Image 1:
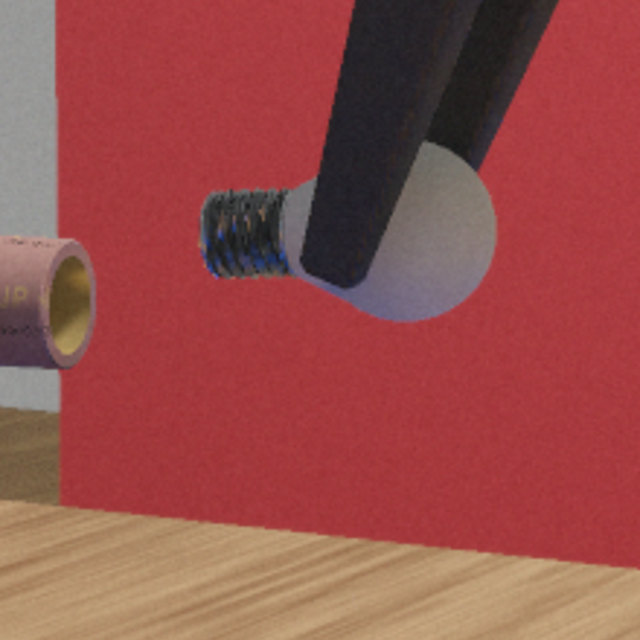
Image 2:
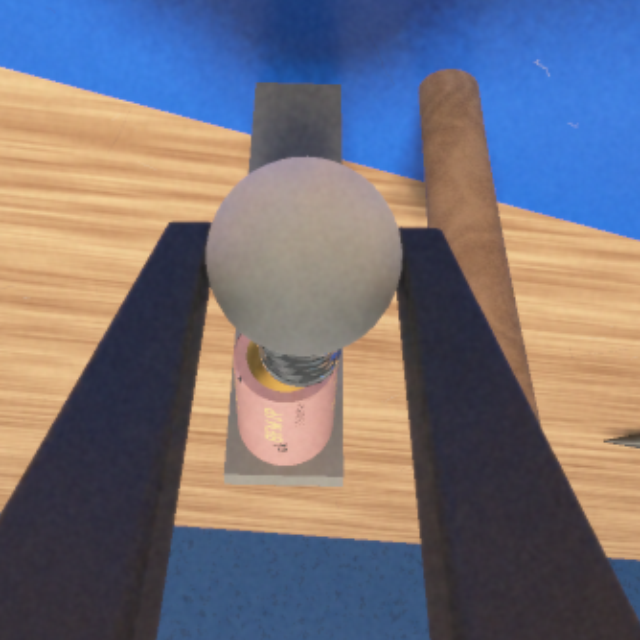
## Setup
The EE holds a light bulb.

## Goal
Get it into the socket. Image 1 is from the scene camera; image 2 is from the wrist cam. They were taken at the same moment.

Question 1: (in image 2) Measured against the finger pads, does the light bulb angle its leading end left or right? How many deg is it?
Left, 1 deg

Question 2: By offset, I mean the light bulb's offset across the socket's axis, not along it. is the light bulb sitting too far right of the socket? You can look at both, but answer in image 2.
yes

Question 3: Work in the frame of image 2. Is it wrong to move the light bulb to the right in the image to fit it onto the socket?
Yes

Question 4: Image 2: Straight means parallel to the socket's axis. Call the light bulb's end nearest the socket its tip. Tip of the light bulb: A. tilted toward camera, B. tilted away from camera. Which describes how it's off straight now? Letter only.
B

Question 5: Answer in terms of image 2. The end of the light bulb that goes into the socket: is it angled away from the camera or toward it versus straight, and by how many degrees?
Away from the camera, 4°

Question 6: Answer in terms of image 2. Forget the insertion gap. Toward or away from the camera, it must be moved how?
Away from the camera

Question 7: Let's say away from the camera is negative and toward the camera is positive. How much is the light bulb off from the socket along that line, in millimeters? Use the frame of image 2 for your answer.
+13 mm

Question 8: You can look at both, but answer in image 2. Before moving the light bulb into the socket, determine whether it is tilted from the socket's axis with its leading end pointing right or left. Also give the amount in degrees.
0 deg
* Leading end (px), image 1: (215, 234)
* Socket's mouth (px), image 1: (70, 304)
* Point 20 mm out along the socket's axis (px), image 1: (190, 312)
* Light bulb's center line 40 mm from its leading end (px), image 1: (463, 229)
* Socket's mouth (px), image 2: (286, 354)
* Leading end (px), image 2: (299, 348)
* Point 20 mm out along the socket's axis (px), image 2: (286, 298)
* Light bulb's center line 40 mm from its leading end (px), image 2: (306, 219)
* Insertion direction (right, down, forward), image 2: [-0.03, 0.71, 0.71]
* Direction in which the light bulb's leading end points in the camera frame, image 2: [-0.04, 0.65, 0.76]
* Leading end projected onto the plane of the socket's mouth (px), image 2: (298, 417)
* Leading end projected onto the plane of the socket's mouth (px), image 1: (61, 226)
